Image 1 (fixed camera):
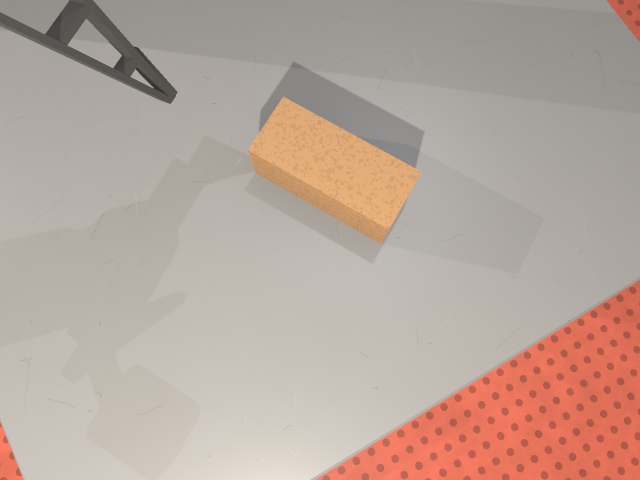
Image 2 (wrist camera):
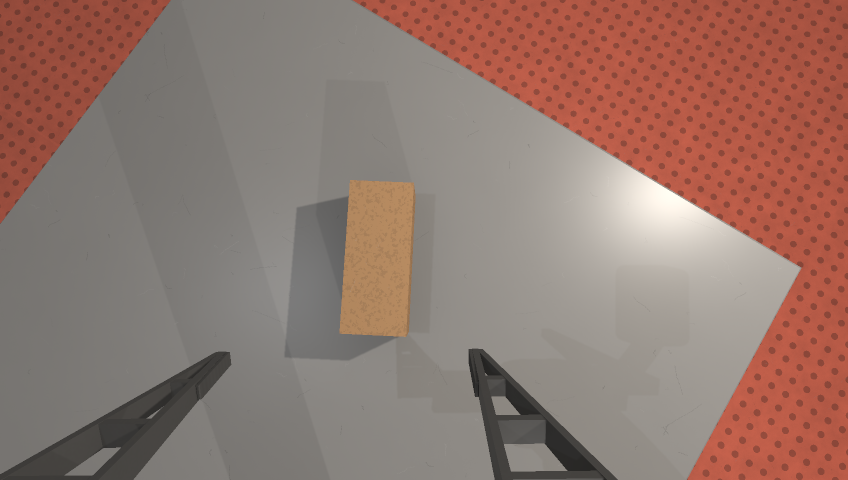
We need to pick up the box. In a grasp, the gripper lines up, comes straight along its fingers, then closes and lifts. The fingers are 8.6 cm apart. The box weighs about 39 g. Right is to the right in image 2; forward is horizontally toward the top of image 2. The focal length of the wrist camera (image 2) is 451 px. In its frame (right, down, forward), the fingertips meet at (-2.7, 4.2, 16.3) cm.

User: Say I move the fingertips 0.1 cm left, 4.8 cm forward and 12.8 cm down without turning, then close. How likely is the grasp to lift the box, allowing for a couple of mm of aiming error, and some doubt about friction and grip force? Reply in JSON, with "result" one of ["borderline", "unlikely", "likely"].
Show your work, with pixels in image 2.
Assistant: Open fingertips: (318, 256) and (449, 255)
Their height above the table: 2.6 cm
Way in: clear.
The fingers overlap it by 1.5 cm from their tips.
Width at the pads: 4.0 cm
Once gripped, the pads press on it head-on.
Weight: about 39 g
Center of mass: (380, 259)
The pads can hold that.
Answer: {"result": "likely"}
